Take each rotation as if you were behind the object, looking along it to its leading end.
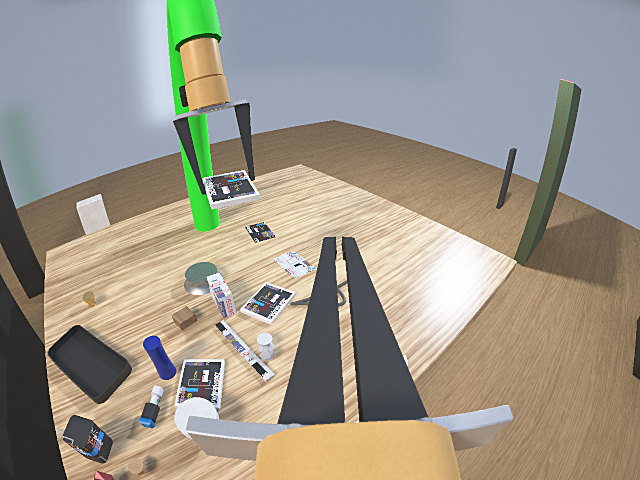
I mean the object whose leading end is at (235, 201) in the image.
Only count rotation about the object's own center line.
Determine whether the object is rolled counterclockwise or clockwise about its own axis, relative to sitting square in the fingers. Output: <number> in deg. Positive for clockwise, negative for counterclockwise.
-5.1
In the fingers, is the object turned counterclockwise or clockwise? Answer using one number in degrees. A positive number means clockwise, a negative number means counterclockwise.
-5.1
